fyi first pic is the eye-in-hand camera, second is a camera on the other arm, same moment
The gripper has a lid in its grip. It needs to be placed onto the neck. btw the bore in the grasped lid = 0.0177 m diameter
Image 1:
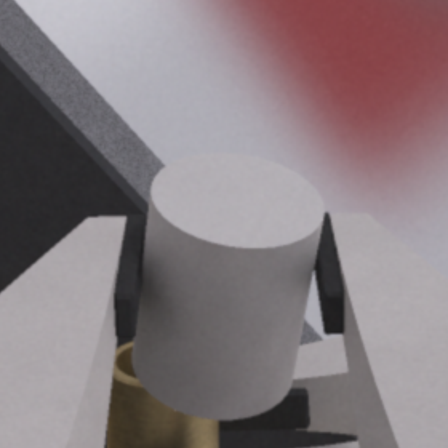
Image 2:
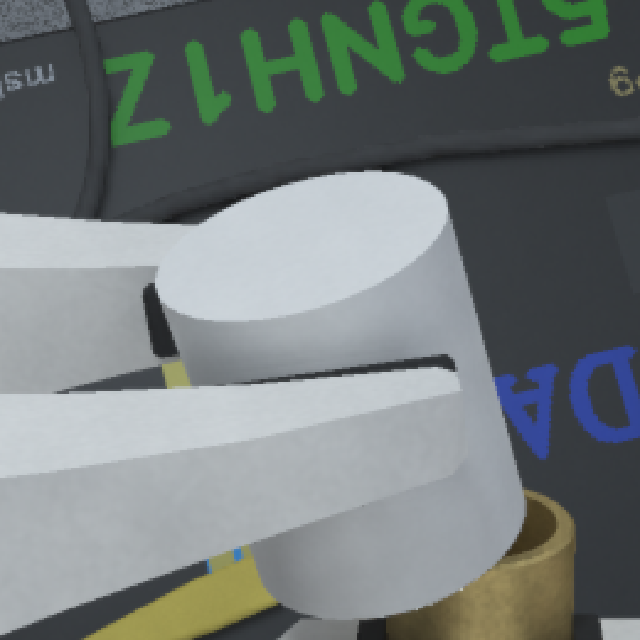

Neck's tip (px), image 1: (161, 360)
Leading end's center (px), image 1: (212, 364)
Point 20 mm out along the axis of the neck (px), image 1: (160, 227)
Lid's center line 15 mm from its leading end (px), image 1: (226, 274)
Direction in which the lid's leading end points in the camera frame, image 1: [-0.12, 0.89, 0.43]
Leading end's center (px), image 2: (392, 533)
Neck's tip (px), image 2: (479, 522)
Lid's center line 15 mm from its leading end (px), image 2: (343, 377)
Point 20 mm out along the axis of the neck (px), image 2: (479, 300)
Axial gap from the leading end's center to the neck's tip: 3.1 mm
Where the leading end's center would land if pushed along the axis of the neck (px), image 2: (392, 567)
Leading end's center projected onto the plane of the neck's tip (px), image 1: (212, 385)
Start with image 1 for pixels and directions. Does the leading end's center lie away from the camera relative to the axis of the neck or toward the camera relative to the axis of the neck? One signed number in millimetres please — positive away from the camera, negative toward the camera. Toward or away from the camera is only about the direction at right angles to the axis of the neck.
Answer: -8.1
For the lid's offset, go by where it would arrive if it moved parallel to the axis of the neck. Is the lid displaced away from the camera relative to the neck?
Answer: No
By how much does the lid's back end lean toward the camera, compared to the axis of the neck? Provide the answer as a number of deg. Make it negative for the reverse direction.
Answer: 14
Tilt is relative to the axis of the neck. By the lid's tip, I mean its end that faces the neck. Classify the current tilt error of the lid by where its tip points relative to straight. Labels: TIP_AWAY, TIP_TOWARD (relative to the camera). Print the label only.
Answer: TIP_AWAY
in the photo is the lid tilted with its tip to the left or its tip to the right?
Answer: left
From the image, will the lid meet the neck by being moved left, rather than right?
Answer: Yes
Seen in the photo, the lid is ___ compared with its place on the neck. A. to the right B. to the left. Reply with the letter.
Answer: A
